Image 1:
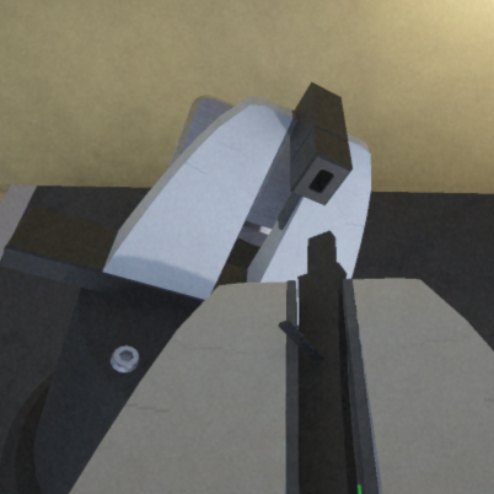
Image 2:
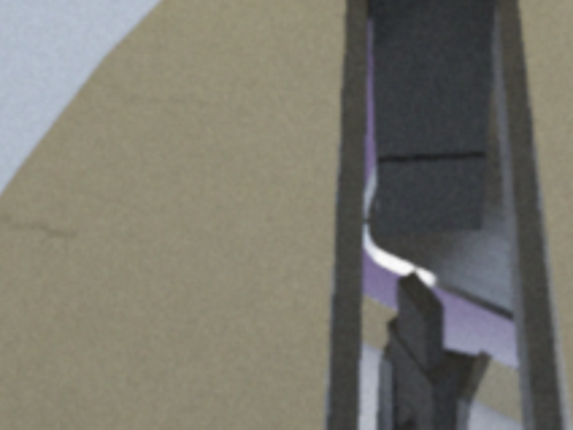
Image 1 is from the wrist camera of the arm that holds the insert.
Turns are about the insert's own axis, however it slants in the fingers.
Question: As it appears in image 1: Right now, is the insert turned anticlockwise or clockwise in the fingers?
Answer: anticlockwise
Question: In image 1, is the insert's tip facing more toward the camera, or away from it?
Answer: away
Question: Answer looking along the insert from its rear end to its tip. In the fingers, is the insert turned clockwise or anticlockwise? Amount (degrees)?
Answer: 28 degrees anticlockwise
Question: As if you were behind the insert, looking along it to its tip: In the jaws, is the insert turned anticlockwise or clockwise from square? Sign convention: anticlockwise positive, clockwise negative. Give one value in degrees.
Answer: +28
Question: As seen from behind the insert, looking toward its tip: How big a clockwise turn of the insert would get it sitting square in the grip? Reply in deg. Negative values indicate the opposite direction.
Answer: +28
